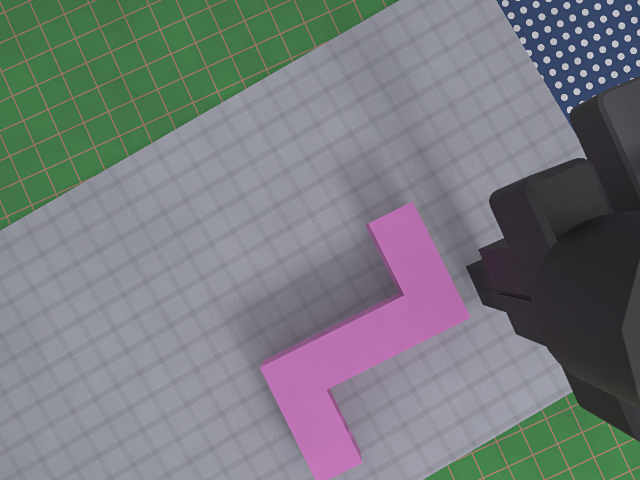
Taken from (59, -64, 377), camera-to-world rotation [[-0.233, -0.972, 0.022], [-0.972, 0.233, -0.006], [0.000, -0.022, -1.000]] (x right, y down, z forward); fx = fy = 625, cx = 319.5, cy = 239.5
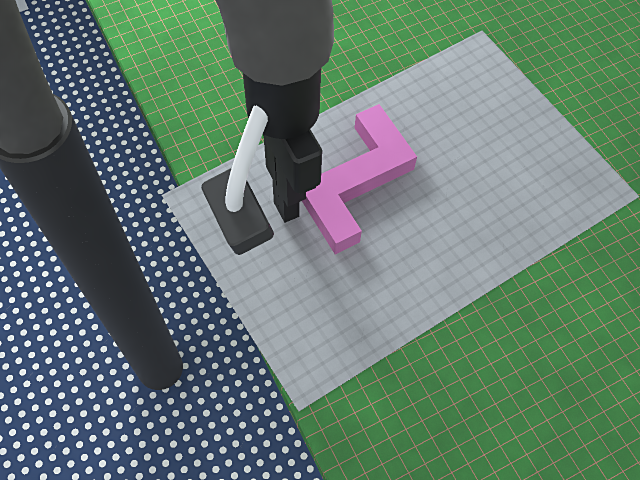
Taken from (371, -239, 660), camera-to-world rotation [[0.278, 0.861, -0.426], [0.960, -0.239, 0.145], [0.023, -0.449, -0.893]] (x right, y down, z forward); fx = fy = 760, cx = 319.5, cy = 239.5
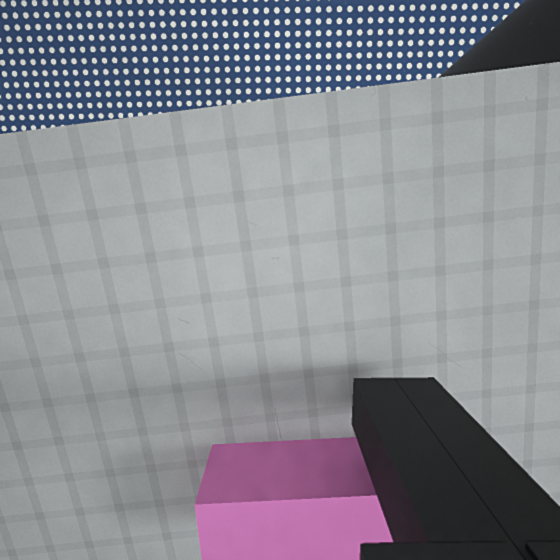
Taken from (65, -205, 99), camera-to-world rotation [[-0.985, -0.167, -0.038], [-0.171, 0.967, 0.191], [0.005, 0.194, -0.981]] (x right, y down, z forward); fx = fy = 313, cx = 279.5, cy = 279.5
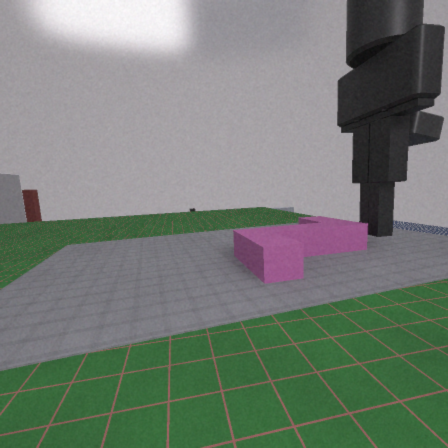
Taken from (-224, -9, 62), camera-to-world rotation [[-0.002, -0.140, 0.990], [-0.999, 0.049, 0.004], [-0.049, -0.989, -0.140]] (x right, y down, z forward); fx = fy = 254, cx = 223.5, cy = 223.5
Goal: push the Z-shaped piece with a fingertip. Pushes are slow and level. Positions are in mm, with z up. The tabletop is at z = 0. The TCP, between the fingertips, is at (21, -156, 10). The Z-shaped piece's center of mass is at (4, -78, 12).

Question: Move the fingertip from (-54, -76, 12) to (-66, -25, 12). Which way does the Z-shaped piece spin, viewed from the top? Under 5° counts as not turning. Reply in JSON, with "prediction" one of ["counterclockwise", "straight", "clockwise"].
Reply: {"prediction": "clockwise"}
